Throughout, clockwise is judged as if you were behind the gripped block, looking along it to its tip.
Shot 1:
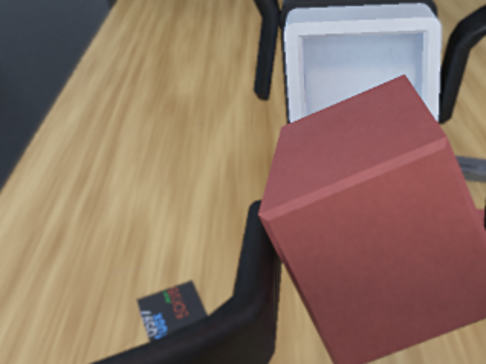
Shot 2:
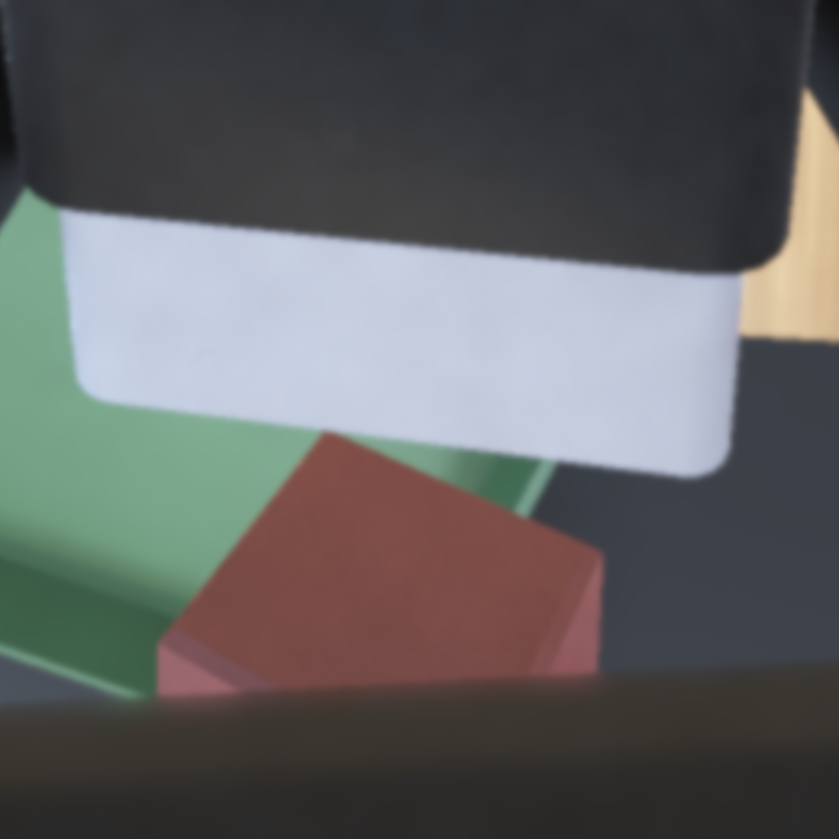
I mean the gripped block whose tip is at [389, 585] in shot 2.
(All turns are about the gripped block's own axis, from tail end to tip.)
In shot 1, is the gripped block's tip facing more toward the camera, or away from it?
away
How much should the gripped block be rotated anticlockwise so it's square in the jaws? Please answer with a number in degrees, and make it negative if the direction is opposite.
-21
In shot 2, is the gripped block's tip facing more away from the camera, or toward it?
toward
